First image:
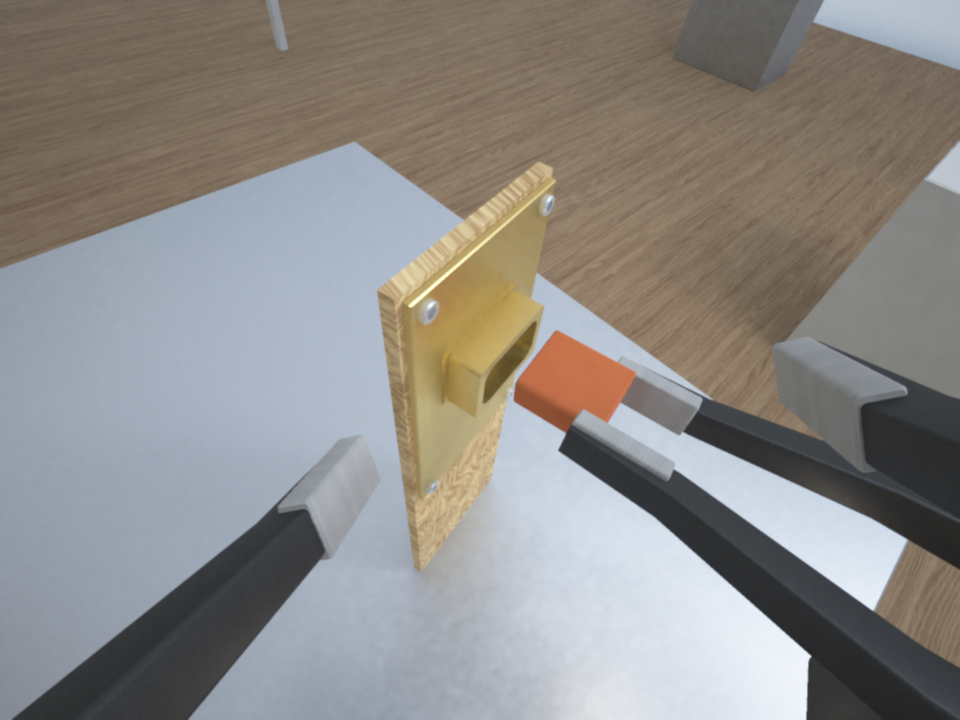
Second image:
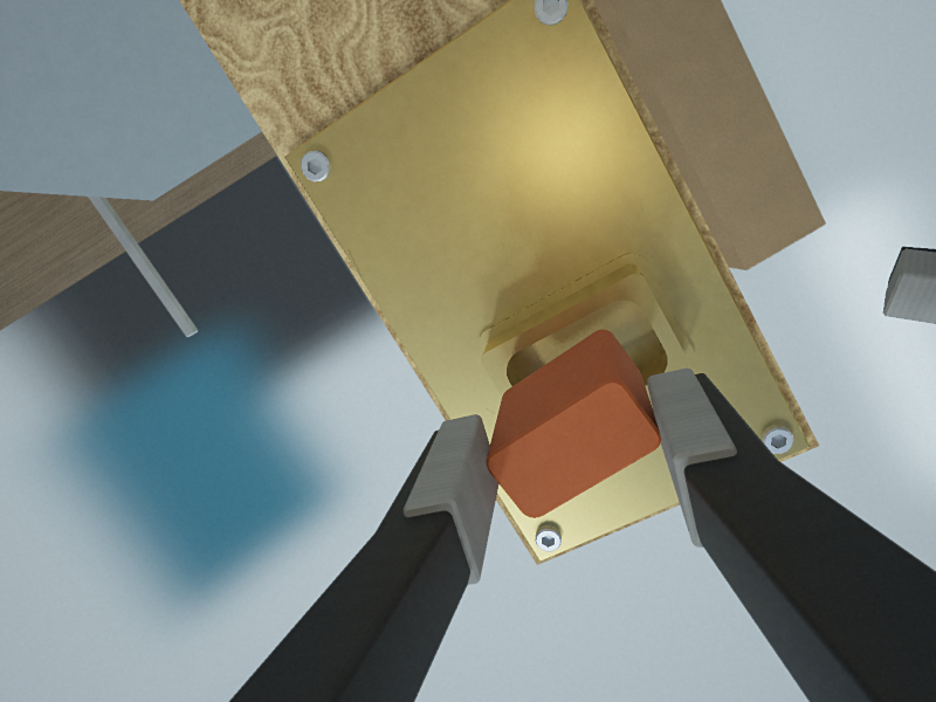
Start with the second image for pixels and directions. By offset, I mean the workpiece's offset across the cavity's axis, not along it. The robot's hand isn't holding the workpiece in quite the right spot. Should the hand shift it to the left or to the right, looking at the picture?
It should shift it to the right.
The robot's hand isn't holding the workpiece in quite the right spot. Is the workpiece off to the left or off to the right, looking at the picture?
It's off to the left.
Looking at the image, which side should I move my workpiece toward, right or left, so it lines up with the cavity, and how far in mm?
Right, 3 mm
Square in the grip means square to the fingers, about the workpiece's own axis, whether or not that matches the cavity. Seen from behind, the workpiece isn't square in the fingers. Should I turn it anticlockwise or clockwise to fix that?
clockwise
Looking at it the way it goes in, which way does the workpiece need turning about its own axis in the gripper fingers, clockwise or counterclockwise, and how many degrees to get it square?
21° clockwise
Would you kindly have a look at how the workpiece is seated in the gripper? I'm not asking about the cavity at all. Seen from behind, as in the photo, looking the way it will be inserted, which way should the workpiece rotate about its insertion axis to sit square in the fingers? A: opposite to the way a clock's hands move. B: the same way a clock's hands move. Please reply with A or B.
B
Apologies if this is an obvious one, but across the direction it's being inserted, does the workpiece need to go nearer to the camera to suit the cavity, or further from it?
nearer
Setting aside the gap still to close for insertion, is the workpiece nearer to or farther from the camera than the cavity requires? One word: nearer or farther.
farther
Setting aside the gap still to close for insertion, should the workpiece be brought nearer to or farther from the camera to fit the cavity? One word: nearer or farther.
nearer
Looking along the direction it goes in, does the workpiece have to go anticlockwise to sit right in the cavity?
No
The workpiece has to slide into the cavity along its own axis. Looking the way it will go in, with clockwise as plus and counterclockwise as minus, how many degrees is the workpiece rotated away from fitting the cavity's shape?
-7°
